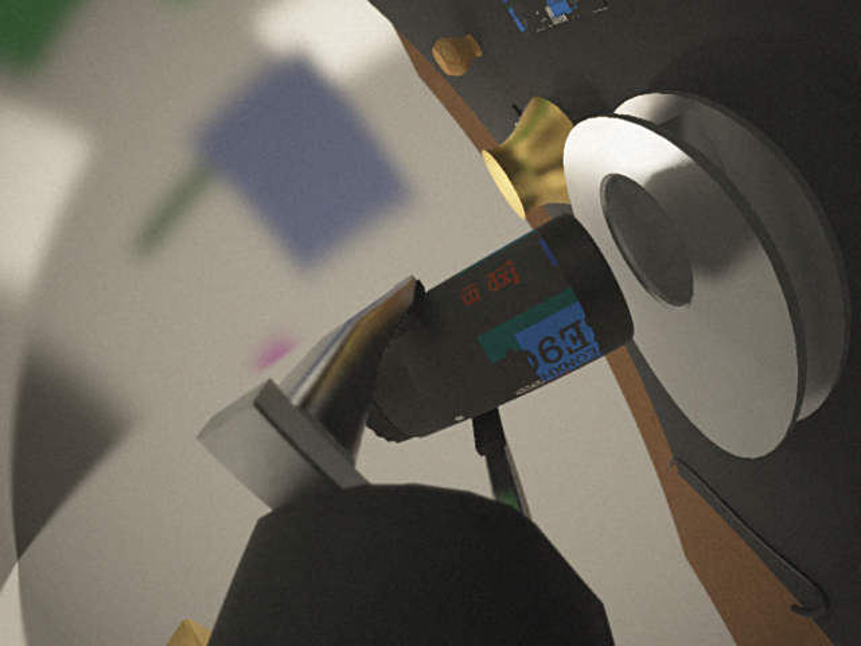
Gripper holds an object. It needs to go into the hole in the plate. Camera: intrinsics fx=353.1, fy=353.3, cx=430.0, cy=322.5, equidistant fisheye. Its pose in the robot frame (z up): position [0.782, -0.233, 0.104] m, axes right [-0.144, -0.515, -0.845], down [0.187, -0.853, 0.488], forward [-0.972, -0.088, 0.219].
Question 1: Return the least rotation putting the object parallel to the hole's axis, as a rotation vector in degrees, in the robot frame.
[0, 7, 0]
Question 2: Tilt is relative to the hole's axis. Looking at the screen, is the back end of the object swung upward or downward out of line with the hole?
upward
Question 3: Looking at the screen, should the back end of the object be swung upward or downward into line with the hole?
downward
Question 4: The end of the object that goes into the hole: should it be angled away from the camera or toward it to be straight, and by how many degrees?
Away from the camera, 7.1°
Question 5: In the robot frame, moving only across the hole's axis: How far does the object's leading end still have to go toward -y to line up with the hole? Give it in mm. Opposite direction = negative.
-1.9
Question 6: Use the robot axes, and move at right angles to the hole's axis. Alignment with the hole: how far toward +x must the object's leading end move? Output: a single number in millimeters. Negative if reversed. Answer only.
-1.1
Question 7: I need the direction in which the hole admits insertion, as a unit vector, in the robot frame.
[0.00, 0.00, -1.00]
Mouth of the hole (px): [643, 244]
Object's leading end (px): [601, 274]
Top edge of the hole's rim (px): [604, 182]
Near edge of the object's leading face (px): [611, 269]
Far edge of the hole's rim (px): [623, 256]
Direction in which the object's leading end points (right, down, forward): [0.82, -0.46, -0.34]
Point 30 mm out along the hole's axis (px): [592, 274]
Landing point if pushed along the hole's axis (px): [646, 247]
